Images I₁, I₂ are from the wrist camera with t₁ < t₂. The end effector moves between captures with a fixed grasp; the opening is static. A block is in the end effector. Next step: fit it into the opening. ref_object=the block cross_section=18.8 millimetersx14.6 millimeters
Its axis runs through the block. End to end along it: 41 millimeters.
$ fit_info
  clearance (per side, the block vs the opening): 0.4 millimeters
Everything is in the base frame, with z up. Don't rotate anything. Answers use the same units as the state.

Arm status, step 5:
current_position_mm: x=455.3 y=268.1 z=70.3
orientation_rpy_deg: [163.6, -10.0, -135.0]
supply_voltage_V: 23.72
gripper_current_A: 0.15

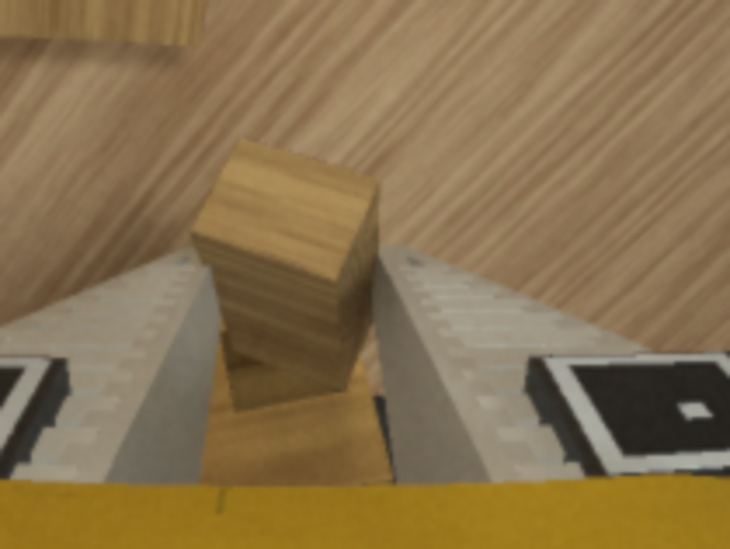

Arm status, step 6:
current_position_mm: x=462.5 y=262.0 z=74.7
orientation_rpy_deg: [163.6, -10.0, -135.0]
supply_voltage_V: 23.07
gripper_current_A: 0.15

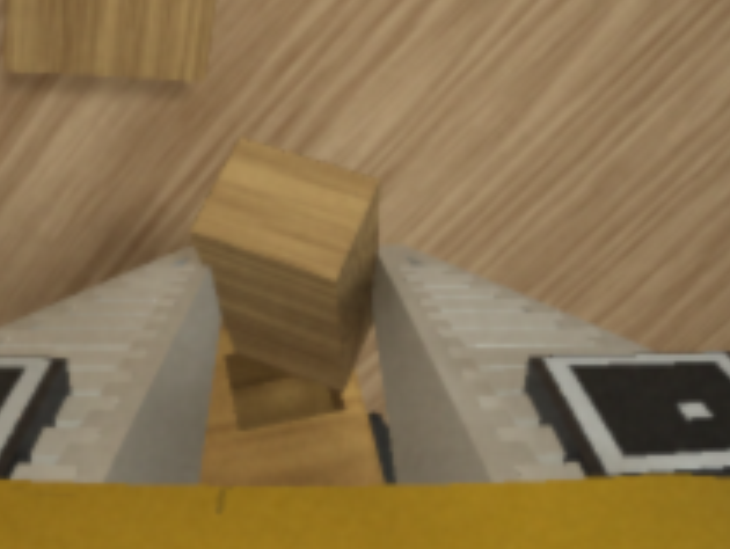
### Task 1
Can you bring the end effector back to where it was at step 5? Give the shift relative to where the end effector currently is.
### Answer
x=-7.2 y=6.1 z=-4.4
